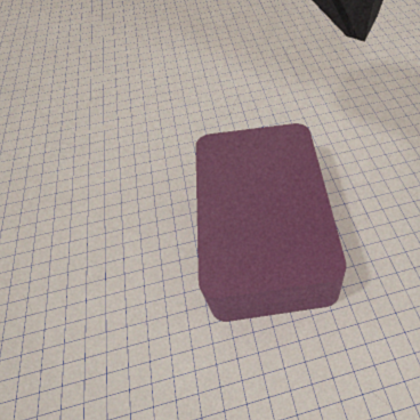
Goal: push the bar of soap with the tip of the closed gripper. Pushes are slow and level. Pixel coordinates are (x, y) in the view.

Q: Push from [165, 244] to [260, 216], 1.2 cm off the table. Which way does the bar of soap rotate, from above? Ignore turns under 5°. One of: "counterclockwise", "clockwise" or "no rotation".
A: no rotation
